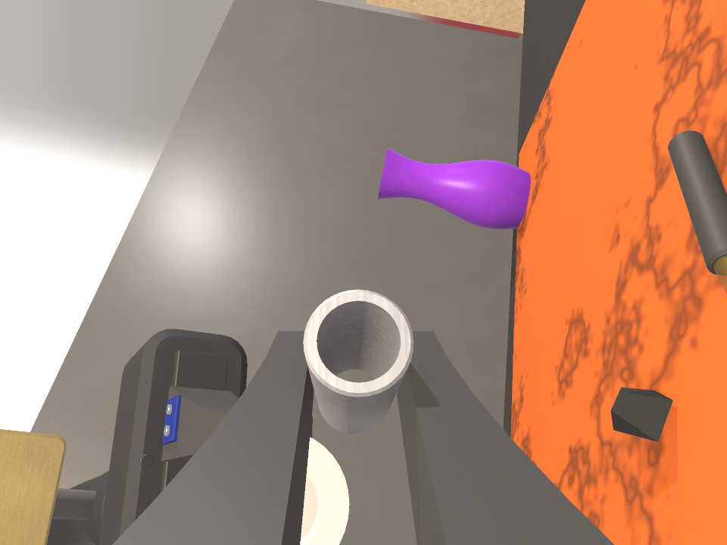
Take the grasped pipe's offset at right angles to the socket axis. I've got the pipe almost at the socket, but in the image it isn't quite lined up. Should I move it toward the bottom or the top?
bottom

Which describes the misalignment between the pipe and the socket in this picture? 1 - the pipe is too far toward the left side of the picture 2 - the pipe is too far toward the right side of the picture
2
